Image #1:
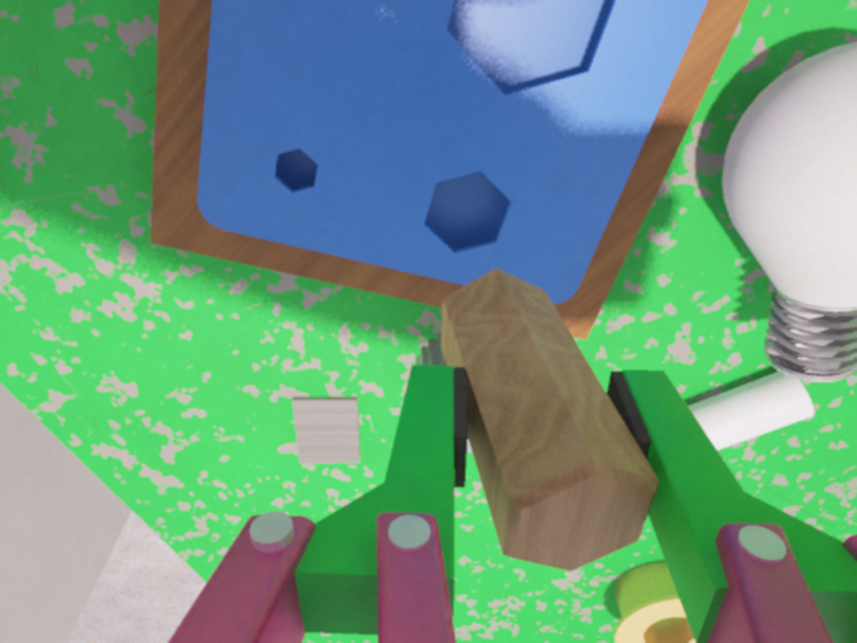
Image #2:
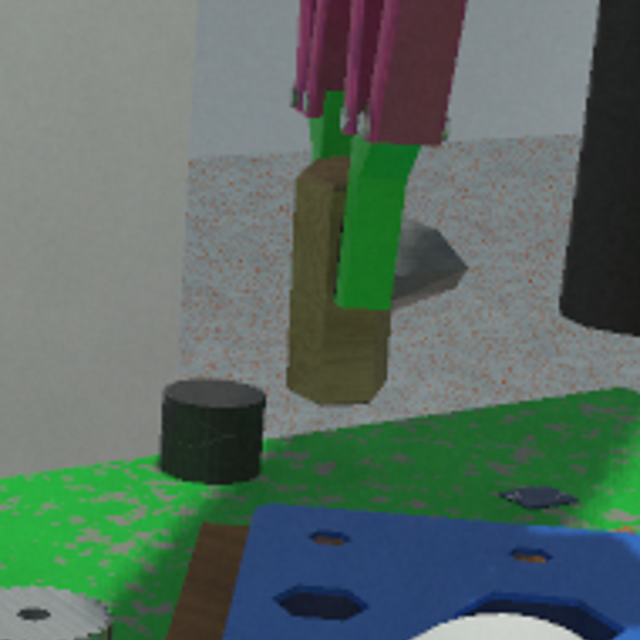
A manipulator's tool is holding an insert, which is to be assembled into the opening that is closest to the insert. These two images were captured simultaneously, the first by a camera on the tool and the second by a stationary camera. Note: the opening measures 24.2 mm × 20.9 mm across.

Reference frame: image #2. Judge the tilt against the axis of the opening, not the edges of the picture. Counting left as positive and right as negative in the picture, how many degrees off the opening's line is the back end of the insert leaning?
1.8°
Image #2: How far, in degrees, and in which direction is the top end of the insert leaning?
1.8° to the left
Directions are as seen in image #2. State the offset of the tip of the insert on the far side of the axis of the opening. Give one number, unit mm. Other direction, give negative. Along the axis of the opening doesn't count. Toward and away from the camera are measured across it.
-1
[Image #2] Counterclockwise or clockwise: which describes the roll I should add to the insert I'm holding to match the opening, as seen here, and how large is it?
Clockwise, 14.9°.
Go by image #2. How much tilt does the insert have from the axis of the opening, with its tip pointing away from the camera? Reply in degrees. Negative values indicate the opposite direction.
+8.4
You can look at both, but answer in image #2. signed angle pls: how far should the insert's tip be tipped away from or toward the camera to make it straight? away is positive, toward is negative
-8.4°
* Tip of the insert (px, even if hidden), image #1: [490, 315]
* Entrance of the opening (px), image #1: [467, 213]
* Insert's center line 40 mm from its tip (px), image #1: [557, 469]
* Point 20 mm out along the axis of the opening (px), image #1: [474, 243]
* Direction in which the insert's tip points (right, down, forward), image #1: [-0.16, -0.57, 0.81]
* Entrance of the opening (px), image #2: [320, 602]
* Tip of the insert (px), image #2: [336, 389]
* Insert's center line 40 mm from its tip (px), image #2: [346, 215]
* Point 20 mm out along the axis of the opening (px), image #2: [328, 523]
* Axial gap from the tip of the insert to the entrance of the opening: 52 mm
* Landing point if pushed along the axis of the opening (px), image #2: [316, 602]
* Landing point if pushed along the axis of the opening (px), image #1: [468, 217]
